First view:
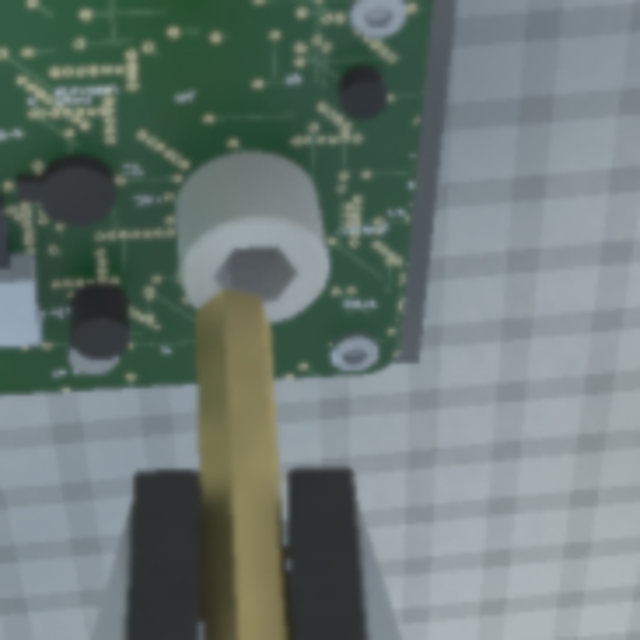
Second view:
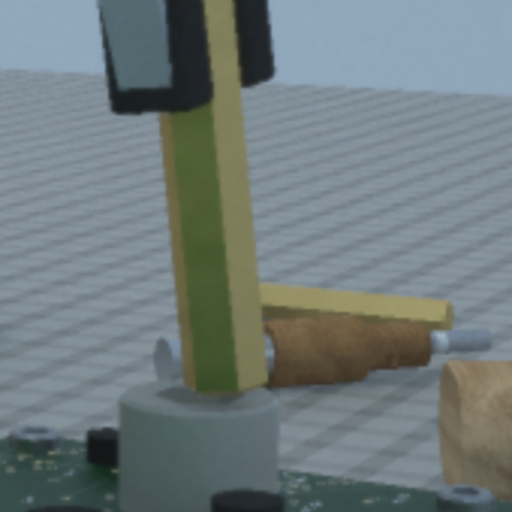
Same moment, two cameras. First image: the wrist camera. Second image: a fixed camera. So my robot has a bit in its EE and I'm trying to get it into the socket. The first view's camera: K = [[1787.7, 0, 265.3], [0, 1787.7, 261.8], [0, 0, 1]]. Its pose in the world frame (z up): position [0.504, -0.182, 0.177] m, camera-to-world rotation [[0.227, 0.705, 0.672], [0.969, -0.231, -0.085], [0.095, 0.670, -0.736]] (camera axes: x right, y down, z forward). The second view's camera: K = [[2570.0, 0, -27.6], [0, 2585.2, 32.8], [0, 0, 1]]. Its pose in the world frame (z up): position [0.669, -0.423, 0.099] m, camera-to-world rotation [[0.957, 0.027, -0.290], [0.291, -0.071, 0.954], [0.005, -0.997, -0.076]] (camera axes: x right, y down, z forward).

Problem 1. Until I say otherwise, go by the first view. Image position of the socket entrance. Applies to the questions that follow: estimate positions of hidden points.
[255, 275]
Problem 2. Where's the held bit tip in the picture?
[232, 315]
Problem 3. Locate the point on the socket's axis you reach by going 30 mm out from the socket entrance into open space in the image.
[287, 512]
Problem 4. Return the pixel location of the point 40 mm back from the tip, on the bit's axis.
[247, 625]
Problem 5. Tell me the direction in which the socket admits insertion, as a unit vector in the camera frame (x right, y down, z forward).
[-0.10, -0.67, 0.74]
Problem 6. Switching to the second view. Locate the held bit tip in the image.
[226, 387]
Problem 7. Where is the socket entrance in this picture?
[199, 394]
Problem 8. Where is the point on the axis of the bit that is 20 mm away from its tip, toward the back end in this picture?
[205, 163]
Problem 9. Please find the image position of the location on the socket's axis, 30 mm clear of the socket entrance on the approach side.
[203, 62]
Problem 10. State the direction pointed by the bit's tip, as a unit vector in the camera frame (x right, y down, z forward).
[0.10, 0.99, 0.07]
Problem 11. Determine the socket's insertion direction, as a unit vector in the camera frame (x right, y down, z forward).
[0.00, 1.00, 0.08]
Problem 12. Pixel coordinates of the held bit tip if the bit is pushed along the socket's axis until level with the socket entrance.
[226, 404]
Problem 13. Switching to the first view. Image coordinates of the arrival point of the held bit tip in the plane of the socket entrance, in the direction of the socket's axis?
[231, 304]
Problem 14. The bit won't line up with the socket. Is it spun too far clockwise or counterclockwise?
It's spun 17° too far clockwise.
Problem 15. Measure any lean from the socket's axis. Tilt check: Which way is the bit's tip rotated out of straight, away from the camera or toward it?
The tip is rotated 6° away from the camera.
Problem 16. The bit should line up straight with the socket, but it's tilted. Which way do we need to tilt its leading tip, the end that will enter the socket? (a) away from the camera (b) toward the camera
b
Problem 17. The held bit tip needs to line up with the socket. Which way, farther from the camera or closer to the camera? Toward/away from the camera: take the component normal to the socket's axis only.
Closer
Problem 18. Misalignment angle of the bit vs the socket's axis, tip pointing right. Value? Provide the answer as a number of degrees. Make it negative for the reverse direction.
2
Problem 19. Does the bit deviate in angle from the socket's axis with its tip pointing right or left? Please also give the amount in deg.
Right, 2°
